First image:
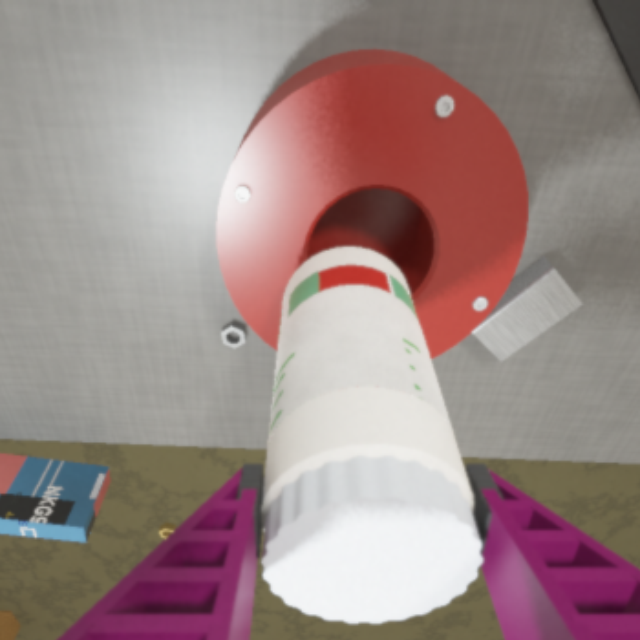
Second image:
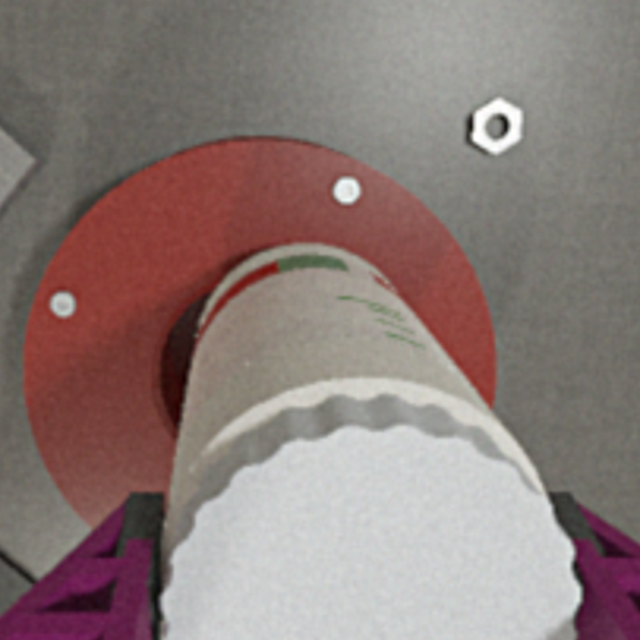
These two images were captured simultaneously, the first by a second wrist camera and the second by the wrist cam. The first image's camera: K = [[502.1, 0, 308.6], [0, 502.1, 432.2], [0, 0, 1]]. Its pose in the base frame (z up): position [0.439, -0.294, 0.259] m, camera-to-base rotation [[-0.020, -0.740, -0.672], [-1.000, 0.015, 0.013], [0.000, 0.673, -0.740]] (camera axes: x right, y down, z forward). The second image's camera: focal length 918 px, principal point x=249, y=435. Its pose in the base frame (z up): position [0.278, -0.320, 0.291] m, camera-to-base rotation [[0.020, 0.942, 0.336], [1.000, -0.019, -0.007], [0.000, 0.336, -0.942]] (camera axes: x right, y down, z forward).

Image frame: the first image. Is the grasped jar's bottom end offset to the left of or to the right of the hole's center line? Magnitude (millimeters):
13.7 mm left
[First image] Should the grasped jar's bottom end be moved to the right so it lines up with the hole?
Yes
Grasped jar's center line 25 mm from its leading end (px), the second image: x=310, y=378
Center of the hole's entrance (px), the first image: x=370, y=257
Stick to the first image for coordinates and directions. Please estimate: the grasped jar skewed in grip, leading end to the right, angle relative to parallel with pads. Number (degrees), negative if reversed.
1
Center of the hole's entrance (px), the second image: x=257, y=379
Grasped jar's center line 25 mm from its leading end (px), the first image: x=348, y=338
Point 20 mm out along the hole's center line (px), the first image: x=375, y=278
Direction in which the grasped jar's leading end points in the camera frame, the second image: [-0.01, -0.35, 0.94]
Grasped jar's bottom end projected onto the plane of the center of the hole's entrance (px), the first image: x=343, y=286
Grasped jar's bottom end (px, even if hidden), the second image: x=303, y=349
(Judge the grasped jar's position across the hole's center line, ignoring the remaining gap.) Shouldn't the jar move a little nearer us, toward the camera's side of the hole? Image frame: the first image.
Yes
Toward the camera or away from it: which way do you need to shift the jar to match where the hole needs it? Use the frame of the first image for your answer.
Toward
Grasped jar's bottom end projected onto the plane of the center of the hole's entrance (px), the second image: x=299, y=332
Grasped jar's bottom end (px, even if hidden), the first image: x=345, y=307
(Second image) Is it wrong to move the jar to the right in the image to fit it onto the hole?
Yes
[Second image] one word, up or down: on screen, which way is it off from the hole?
up
